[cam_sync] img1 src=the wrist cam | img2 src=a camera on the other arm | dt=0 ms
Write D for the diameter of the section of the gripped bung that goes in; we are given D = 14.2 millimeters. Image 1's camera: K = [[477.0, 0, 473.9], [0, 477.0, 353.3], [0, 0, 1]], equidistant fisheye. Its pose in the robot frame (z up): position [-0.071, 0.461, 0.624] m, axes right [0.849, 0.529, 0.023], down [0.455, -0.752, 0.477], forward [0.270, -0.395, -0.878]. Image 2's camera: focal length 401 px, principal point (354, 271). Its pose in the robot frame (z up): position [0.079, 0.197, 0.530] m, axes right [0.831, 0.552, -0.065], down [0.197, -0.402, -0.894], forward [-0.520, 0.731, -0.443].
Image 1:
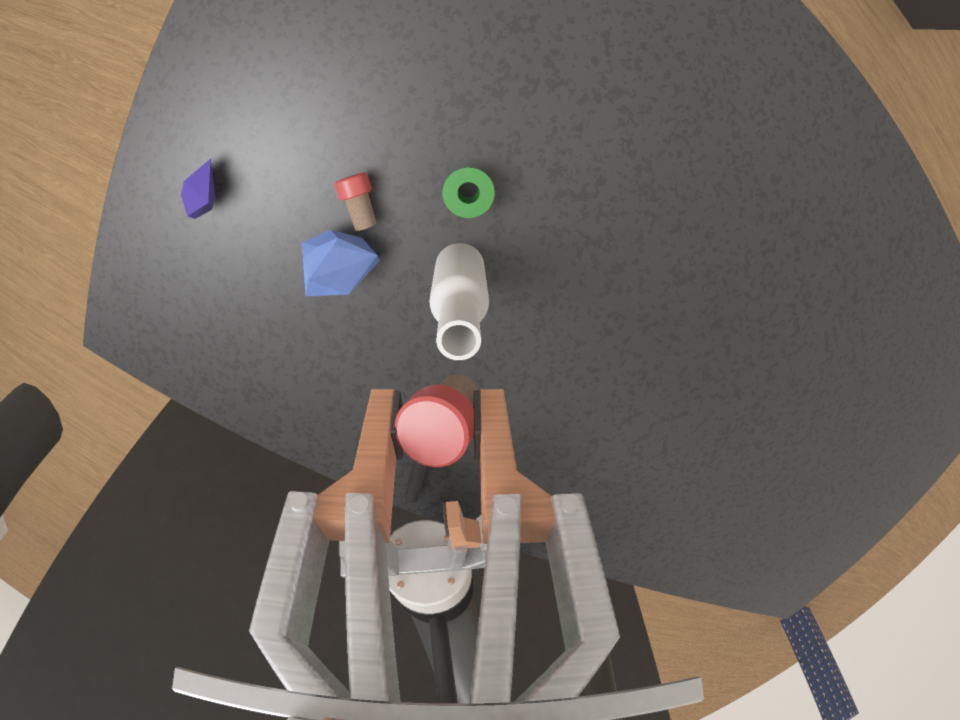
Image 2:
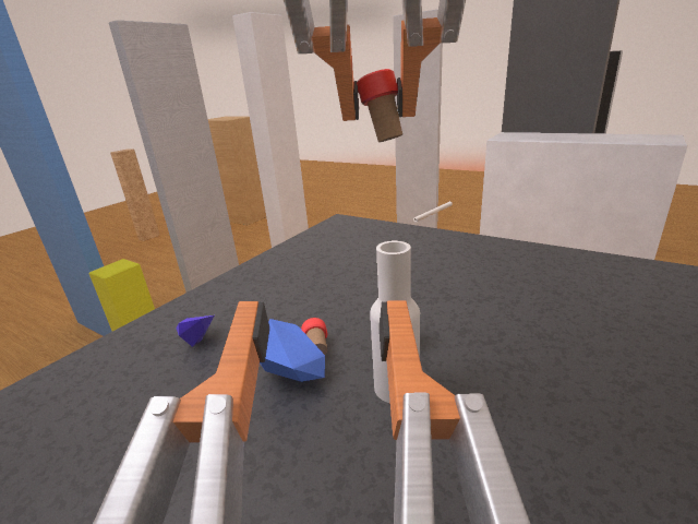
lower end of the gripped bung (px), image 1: (458, 394)
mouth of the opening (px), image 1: (458, 340)
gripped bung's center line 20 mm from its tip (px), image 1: (441, 417)
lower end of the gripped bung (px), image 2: (390, 138)
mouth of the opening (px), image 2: (393, 247)
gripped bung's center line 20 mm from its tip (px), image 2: (380, 99)
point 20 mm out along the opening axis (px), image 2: (392, 213)
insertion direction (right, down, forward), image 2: [0.06, 0.89, 0.44]
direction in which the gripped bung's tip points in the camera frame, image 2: [0.28, 0.94, 0.19]
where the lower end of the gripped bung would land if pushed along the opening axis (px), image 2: (393, 240)
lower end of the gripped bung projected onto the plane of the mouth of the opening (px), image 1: (459, 319)

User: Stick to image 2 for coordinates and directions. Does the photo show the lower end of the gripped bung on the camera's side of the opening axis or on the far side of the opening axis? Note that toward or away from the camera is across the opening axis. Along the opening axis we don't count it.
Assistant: far side

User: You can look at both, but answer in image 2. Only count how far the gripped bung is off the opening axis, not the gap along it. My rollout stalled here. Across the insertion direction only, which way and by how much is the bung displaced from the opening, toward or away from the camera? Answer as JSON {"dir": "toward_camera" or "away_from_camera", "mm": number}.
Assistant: {"dir": "away_from_camera", "mm": 10.2}

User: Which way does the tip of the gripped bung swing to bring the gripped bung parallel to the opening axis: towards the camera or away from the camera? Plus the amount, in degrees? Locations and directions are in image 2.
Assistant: 13.6° away

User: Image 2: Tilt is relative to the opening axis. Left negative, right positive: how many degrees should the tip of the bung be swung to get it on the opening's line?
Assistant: -13.5°

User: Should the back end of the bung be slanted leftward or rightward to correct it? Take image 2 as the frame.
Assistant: It should be slanted rightward.

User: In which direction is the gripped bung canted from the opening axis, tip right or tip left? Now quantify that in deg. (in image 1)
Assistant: 13.2° right

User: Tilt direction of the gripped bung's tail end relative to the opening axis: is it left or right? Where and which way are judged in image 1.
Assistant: left
